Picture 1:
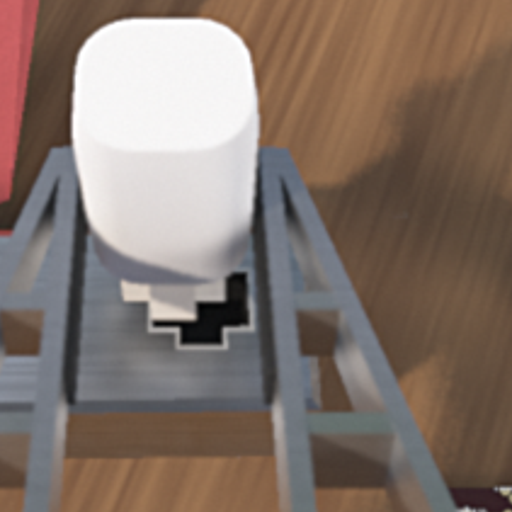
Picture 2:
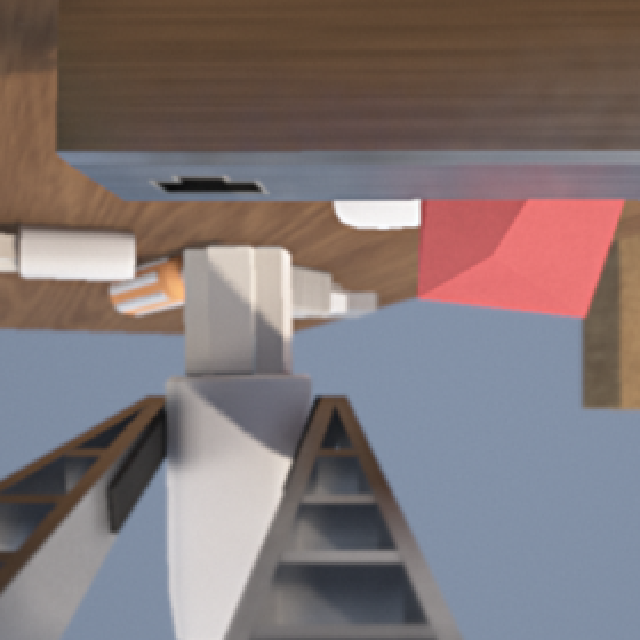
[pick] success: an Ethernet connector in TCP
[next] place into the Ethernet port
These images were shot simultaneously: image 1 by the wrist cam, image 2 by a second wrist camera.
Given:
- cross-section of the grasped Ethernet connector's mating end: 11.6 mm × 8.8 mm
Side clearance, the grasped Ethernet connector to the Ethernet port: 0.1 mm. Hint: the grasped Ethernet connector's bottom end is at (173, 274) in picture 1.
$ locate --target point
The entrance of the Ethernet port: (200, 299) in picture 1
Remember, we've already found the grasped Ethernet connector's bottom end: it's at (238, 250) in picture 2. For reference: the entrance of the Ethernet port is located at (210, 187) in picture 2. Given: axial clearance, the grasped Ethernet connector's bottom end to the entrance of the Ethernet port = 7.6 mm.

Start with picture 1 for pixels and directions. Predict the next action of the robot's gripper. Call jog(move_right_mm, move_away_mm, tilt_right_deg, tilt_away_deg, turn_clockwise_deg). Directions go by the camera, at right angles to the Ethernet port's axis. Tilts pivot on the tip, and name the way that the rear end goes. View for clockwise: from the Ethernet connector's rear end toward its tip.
jog(3.3, -0.5, 1, -2, -1)

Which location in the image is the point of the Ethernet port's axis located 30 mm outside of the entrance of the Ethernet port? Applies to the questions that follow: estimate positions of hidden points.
(206, 208)

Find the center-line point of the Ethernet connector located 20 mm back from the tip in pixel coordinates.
(170, 204)

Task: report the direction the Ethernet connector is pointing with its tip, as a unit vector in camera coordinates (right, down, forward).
[0.02, 0.54, 0.84]

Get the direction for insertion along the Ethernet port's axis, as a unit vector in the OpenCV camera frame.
[0.00, 0.51, 0.86]

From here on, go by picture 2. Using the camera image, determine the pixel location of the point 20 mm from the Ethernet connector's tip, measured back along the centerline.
(240, 416)

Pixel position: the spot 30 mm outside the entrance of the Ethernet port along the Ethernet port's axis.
(206, 436)

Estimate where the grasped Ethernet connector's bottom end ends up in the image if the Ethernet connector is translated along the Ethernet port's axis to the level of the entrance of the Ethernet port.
(238, 188)

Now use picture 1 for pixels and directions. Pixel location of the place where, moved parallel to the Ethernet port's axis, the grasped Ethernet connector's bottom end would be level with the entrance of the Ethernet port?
(173, 294)
